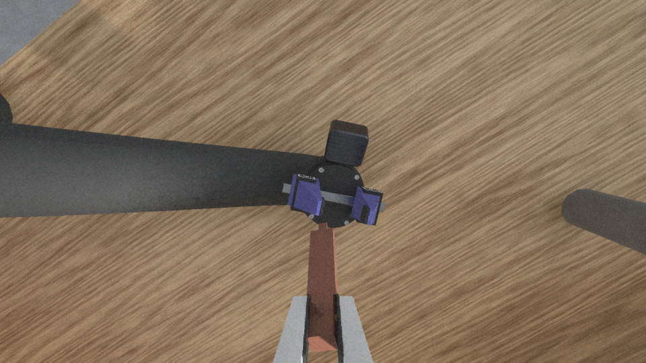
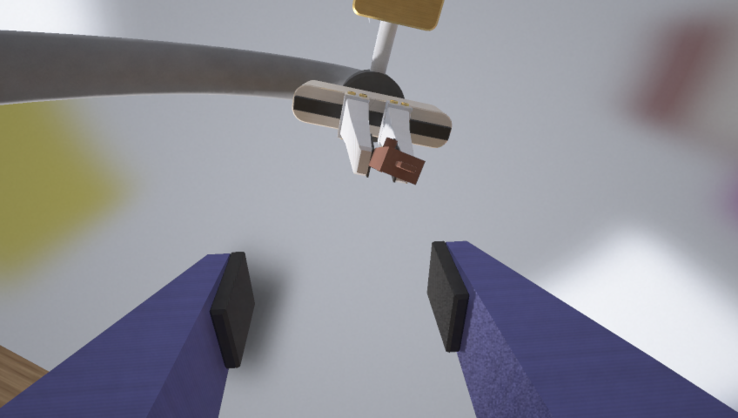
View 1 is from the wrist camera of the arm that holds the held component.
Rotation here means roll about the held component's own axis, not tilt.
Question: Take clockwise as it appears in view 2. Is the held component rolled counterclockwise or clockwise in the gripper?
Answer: Clockwise
